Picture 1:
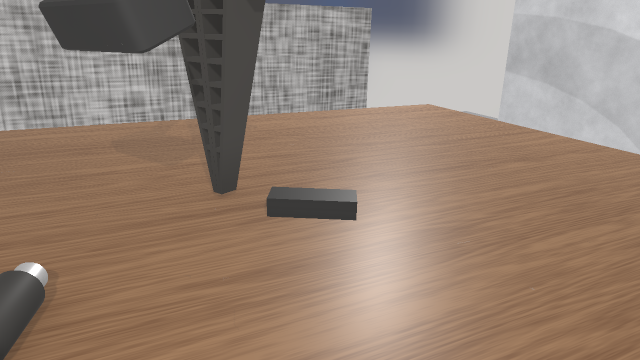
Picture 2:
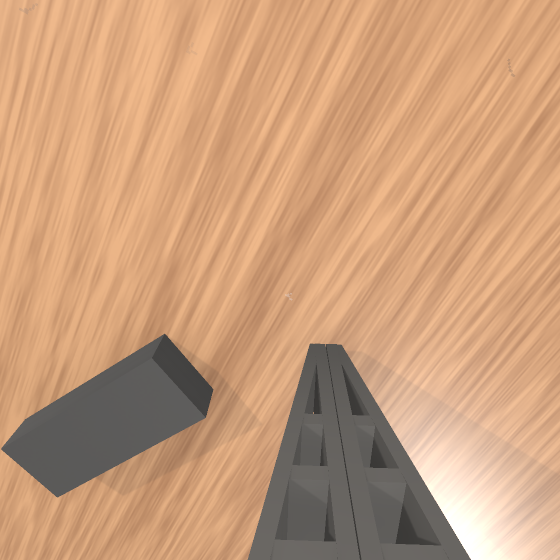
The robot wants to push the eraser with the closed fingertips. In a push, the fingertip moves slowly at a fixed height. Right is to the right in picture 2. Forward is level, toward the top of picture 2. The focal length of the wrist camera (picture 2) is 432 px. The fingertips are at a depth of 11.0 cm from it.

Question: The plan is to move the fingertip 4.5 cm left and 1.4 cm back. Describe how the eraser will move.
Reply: It slides along with almost no turn.
